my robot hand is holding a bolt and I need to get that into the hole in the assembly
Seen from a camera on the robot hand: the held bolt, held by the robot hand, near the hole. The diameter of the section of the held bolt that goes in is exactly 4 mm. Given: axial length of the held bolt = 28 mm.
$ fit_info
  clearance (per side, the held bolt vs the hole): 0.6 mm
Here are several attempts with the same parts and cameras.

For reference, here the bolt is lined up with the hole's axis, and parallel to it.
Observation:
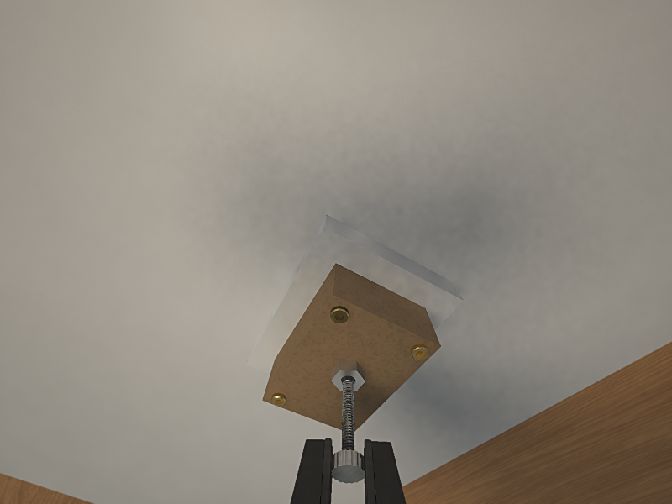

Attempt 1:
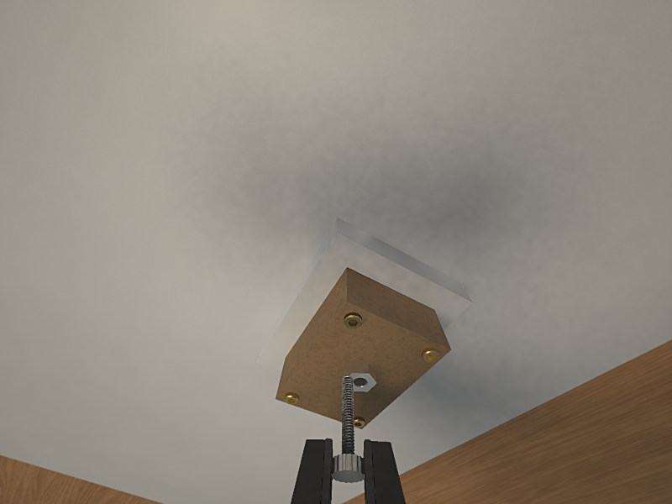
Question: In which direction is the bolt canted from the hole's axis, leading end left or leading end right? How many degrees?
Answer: 0°

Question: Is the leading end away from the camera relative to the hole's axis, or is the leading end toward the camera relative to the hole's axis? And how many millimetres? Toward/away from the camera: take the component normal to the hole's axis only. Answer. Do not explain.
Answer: toward, 6.0 mm
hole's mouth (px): (360, 382)
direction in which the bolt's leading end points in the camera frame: [0.03, -0.55, 0.83]

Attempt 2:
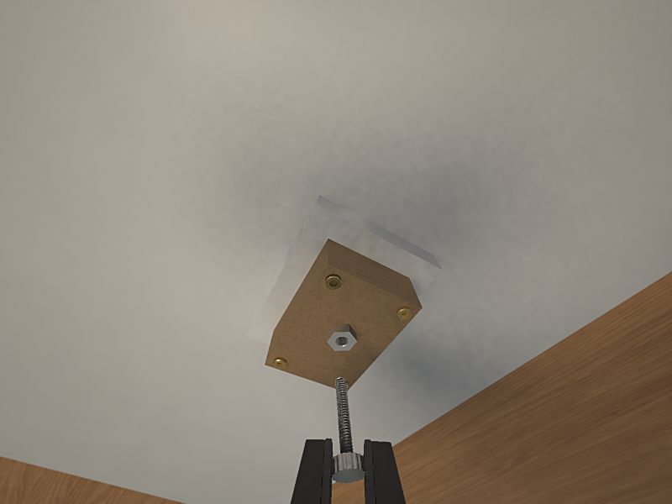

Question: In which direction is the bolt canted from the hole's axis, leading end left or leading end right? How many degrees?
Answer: left, 3°

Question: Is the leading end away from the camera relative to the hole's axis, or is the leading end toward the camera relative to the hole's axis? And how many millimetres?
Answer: away, 0.7 mm
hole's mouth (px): (342, 341)
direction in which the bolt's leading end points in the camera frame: [-0.07, -0.52, 0.85]

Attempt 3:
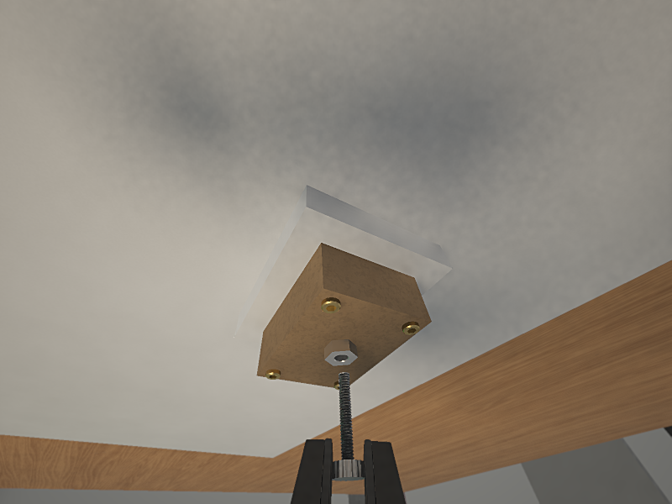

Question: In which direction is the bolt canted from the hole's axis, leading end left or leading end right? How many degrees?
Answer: right, 3°

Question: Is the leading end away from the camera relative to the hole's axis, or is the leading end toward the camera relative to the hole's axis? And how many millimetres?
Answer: toward, 2.4 mm
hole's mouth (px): (341, 358)
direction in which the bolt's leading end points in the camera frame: [-0.02, -0.70, 0.71]
